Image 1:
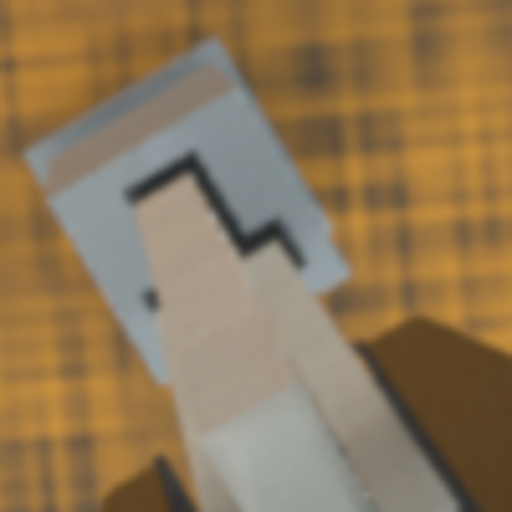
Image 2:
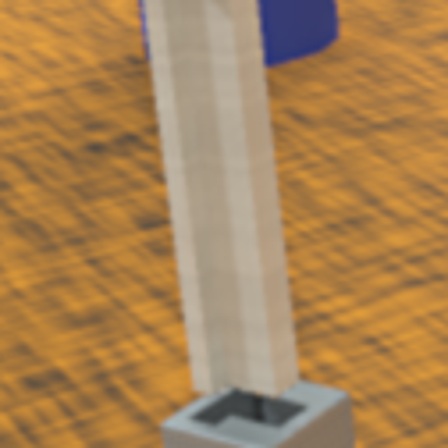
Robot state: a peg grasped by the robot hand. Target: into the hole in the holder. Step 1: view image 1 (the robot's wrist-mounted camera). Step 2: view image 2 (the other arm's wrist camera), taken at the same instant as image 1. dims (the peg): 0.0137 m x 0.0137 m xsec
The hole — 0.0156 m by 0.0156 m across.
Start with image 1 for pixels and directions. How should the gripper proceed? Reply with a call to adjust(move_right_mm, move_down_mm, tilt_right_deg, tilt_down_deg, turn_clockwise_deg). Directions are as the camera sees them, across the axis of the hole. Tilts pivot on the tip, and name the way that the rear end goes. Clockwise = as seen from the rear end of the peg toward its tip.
adjust(0.4, -0.6, 0, 0, 0)
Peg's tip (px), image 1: (197, 249)
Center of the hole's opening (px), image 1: (198, 237)
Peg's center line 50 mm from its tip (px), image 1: (242, 354)
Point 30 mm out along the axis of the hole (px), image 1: (222, 288)
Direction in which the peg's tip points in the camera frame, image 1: [0.10, -0.11, 0.99]
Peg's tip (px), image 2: (254, 385)
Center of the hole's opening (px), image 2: (256, 406)
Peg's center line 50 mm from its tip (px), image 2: (220, 95)
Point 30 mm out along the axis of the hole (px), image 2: (236, 236)
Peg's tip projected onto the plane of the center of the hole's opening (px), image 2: (257, 404)
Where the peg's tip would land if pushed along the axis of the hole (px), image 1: (195, 244)
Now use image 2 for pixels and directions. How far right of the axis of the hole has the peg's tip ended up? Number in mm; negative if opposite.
0.2
